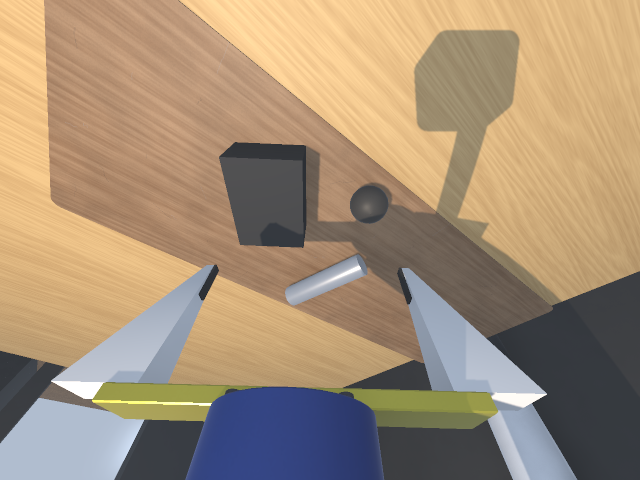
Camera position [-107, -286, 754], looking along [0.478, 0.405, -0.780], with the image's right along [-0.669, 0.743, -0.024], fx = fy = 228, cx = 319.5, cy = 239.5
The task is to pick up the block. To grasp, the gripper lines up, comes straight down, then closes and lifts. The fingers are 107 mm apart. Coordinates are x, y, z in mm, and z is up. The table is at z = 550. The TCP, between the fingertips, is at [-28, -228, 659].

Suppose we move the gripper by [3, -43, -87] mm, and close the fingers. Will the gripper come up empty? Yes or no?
No
